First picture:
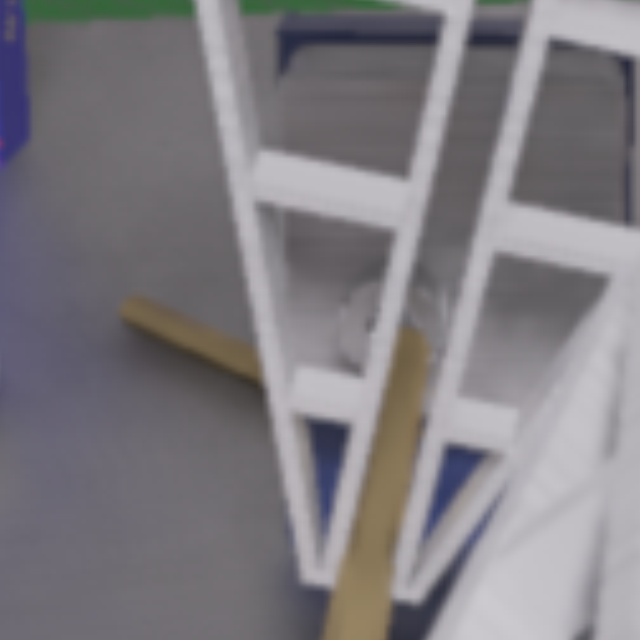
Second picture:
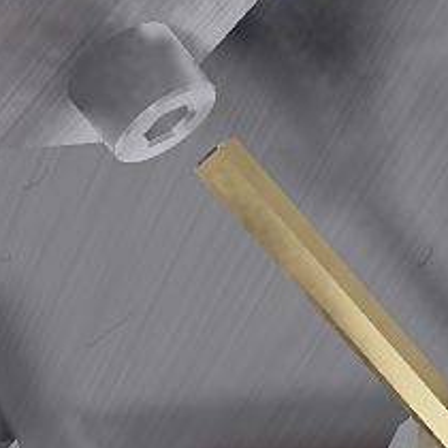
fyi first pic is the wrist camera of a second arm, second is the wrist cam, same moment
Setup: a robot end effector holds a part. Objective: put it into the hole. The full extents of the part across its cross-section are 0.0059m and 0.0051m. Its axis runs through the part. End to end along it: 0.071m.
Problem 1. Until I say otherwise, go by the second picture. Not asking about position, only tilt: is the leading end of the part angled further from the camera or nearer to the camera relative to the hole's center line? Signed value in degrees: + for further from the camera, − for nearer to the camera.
-11
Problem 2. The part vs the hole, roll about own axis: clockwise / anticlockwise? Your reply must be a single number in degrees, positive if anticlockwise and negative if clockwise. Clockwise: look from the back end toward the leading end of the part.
-12
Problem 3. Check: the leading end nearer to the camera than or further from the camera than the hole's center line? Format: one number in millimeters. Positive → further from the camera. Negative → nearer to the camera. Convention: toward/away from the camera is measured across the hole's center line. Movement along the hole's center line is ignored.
-1.2
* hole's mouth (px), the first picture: (391, 330)
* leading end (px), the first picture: (407, 344)
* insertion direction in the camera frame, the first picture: [-0.10, -0.29, 0.95]
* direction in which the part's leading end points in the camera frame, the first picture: [-0.05, -0.47, 0.88]
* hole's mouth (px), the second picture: (168, 125)
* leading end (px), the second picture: (212, 152)
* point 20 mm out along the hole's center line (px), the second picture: (285, 274)
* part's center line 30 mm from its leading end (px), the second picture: (395, 361)
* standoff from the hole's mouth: 5.4 mm
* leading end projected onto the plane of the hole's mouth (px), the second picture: (181, 111)
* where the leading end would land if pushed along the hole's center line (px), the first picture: (410, 328)
